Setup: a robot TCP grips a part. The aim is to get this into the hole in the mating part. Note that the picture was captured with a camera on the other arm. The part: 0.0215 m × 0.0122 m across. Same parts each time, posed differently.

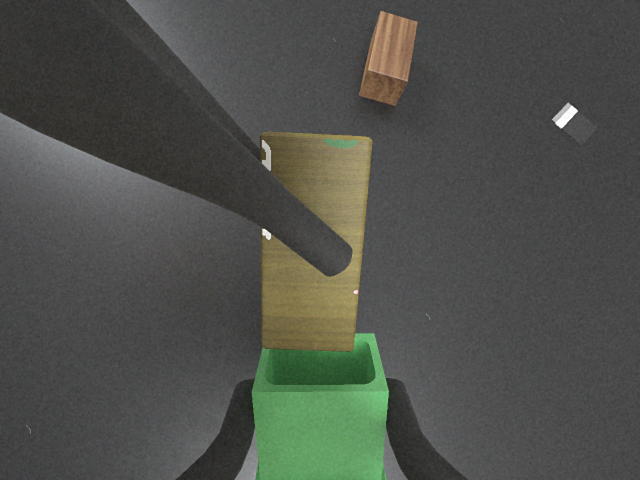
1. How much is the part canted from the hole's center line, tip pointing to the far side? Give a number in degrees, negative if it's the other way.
-2.2
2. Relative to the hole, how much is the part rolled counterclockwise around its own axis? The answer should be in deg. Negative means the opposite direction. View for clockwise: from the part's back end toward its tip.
0.0
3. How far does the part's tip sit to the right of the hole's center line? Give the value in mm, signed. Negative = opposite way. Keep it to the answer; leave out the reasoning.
-3
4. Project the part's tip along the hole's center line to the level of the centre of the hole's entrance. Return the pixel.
(308, 361)

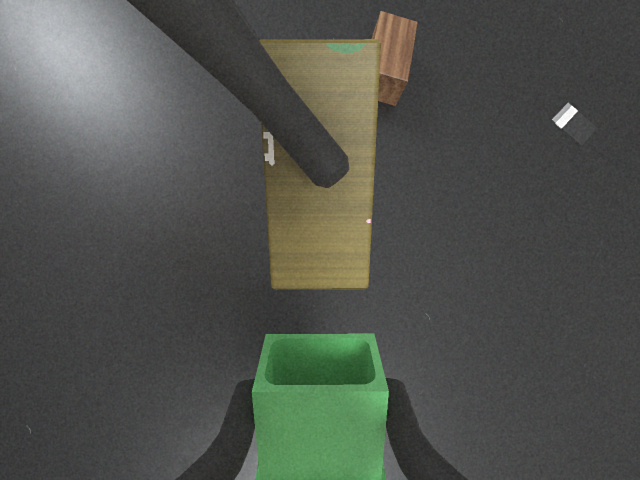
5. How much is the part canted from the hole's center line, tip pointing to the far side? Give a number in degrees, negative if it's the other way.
0.0
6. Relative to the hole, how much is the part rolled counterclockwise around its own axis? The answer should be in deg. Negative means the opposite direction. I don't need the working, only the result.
0.0
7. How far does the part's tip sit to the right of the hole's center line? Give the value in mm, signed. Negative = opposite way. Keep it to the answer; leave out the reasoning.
0
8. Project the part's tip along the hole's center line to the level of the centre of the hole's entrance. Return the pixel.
(320, 359)

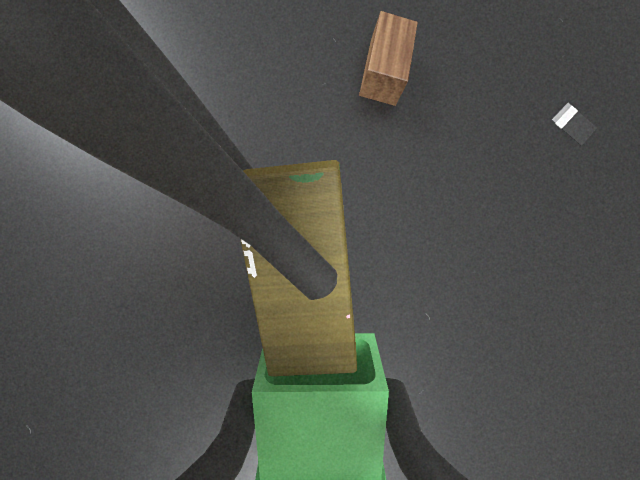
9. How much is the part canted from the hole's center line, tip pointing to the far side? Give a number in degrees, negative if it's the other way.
-0.3
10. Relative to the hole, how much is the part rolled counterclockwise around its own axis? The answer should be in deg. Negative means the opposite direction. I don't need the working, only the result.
-3.9
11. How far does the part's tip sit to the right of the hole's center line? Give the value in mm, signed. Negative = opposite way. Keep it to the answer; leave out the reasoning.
-2
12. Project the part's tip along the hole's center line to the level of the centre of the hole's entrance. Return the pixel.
(314, 363)

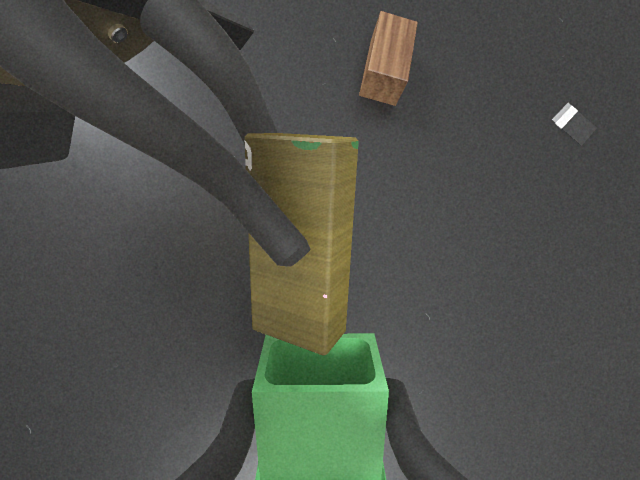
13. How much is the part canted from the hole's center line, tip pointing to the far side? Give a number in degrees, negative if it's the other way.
-0.5
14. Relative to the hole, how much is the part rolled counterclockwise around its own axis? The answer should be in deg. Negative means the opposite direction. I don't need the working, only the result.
-28.1
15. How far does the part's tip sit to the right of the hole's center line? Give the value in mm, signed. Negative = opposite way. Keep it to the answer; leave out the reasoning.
-5
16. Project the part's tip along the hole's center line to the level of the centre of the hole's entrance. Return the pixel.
(299, 354)

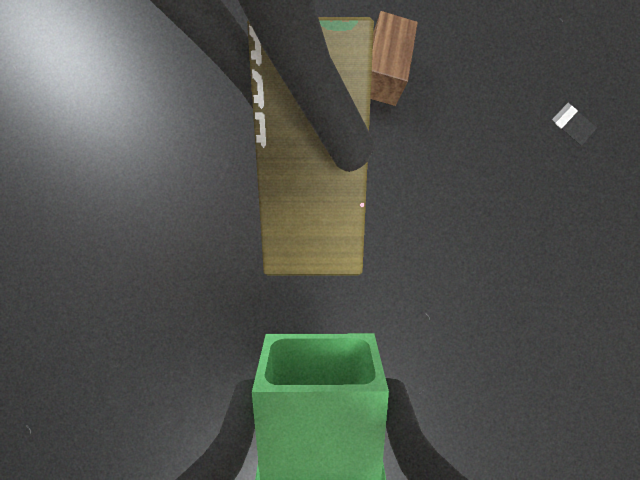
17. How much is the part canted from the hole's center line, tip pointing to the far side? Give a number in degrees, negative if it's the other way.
-0.1
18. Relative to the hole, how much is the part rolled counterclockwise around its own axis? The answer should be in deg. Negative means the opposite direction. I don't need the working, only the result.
0.0
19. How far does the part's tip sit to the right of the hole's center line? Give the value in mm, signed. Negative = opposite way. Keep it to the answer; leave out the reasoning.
-1
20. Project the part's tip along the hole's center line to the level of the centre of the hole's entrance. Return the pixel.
(314, 359)

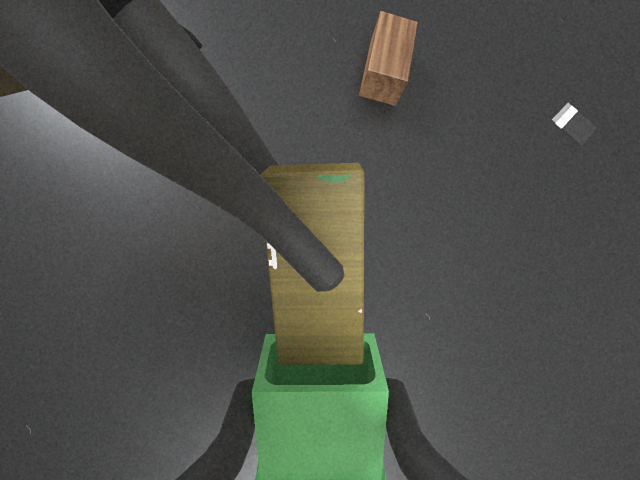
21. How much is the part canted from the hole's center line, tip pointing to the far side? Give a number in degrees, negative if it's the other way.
+0.3
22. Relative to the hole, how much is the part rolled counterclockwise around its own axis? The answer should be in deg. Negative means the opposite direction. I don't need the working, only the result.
-2.7
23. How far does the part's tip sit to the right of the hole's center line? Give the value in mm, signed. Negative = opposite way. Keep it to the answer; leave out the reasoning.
0
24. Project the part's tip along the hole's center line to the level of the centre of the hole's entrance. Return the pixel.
(321, 352)

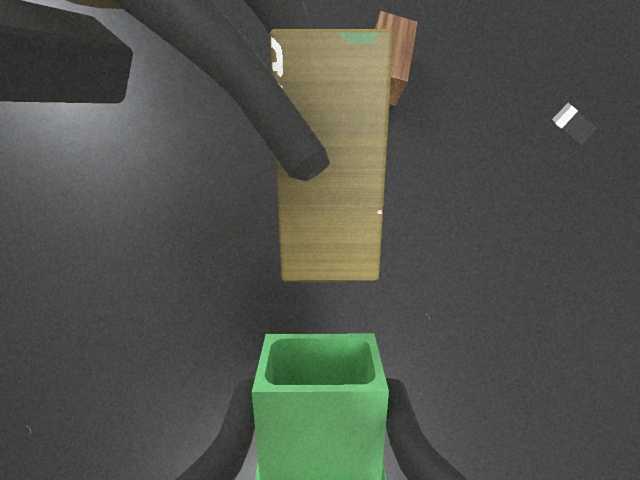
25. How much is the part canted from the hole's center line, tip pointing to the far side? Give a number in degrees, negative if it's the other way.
0.0
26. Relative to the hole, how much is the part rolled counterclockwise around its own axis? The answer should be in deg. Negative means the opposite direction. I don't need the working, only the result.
0.0
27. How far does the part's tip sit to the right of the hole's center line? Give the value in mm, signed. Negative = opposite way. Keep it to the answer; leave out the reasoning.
+2
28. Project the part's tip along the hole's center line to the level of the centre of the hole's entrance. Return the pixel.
(328, 357)

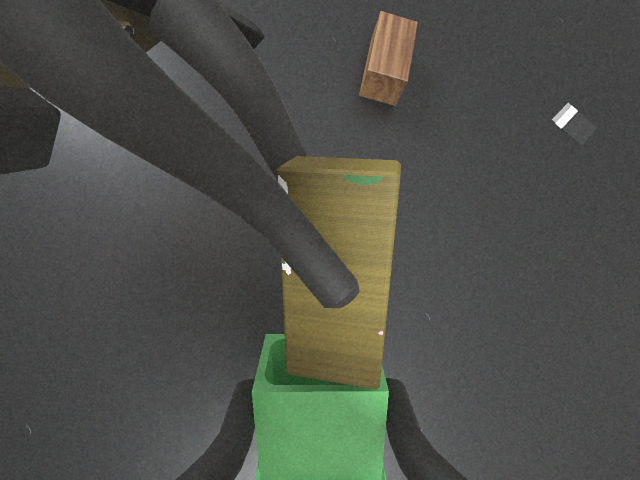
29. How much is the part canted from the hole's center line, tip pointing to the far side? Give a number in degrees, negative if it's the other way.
+3.4
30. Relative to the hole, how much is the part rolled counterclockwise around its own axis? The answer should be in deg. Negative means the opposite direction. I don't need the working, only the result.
-12.7
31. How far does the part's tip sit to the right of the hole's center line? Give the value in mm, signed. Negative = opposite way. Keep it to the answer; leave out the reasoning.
+4
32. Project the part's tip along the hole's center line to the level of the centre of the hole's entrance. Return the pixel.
(335, 374)
